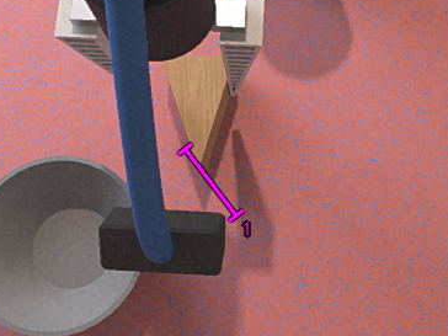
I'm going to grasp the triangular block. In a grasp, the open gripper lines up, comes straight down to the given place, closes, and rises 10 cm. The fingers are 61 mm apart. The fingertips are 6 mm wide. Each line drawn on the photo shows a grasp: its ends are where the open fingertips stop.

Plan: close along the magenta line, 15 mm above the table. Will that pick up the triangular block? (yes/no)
no
